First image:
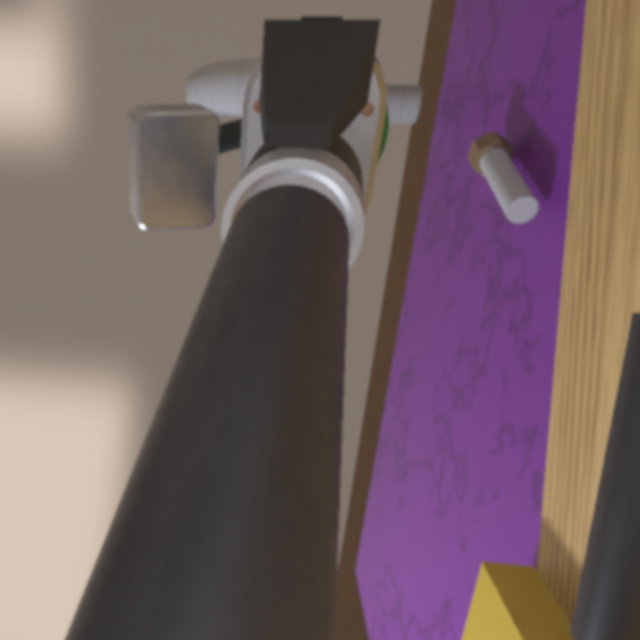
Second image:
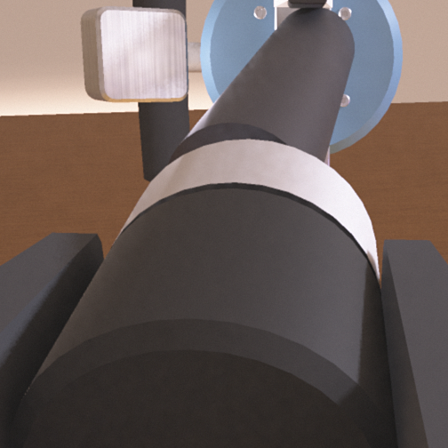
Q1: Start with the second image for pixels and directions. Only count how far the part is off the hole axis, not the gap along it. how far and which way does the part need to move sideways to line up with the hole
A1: 5 mm right
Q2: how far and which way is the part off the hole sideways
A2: 5 mm left
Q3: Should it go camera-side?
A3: Yes.
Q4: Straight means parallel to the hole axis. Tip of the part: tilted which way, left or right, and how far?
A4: 5° to the left
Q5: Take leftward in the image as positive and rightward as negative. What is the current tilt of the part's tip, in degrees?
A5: 5°
